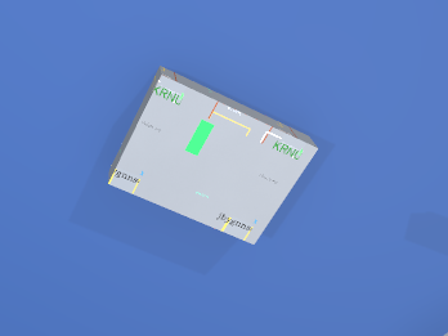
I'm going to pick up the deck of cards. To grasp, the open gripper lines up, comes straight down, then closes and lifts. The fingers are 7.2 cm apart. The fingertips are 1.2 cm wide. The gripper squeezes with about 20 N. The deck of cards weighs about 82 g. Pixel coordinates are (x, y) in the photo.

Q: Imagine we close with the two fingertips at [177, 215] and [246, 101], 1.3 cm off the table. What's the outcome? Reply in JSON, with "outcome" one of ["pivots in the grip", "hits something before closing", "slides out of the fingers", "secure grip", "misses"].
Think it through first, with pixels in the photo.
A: Way in: clear.
The fingers overlap it by 0.5 cm from their tips.
Width at the pads: 6.3 cm
Once gripped, the pads press on it head-on.
Weight: about 82 g
Center of mass: [209, 159], 0.1 cm horizontally from the middle of where it's gripped
The pads can hold that.
Answer: {"outcome": "secure grip"}
